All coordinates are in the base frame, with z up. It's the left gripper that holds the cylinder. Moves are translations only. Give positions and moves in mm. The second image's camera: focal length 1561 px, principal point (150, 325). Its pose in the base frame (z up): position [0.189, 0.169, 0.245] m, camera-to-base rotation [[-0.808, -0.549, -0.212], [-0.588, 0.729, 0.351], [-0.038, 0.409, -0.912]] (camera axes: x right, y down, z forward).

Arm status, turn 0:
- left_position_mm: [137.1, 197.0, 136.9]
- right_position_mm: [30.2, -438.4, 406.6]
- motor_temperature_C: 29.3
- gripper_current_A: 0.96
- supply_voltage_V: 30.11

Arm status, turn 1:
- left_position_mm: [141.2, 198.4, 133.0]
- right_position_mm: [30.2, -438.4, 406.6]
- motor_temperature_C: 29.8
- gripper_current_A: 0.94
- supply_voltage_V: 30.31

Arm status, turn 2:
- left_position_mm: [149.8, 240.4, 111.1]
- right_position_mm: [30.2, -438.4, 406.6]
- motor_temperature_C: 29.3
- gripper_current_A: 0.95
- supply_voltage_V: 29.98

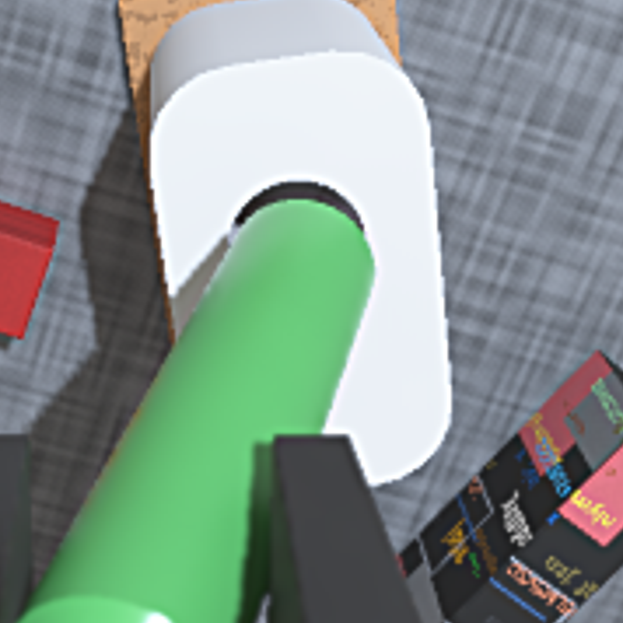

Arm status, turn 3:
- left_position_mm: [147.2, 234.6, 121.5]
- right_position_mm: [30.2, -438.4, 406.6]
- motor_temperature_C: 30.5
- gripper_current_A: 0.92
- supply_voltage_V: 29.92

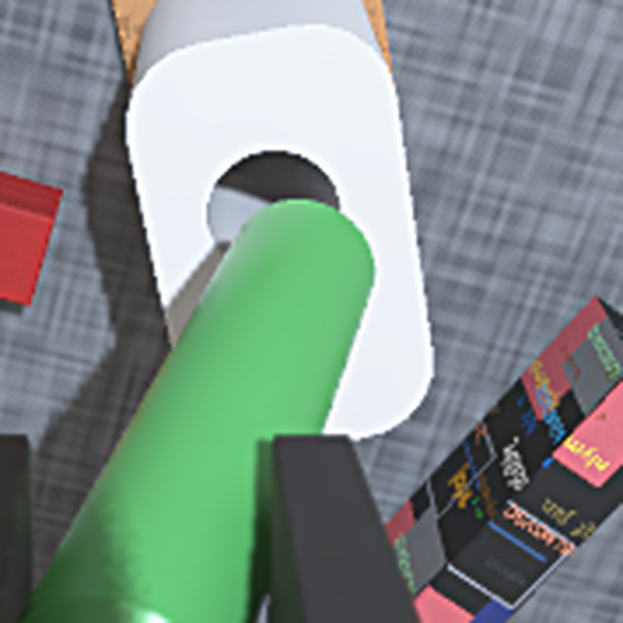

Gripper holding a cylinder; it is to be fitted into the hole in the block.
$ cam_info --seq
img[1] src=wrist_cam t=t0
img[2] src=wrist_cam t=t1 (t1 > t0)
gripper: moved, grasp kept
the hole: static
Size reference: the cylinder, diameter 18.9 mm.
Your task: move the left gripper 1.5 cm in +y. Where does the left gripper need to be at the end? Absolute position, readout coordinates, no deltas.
[147.2, 249.6, 121.5]

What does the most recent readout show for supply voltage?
29.92 V
